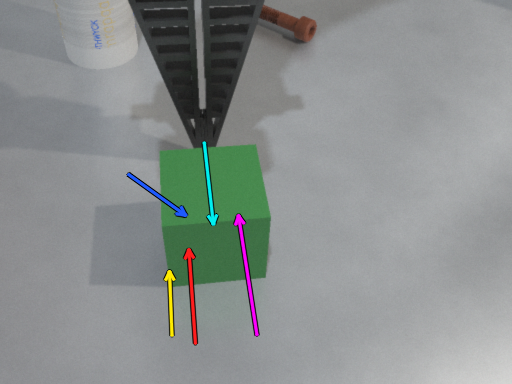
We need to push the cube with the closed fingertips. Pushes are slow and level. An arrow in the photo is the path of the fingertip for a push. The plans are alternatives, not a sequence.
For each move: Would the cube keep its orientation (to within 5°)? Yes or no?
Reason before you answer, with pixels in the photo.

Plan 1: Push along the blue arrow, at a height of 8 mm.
Center of mass: (213, 215)
Path: (128, 174) to (185, 215)
Looking along the push, its line passes 1 mm right of the center of mass.
That leaves almost no lever to turn it.
Answer: Yes

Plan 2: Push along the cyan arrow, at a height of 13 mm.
Center of mass: (213, 215)
Path: (204, 142) to (213, 223)
The line of the push goes through the center of mass.
That leaves almost no lever to turn it.
Answer: Yes
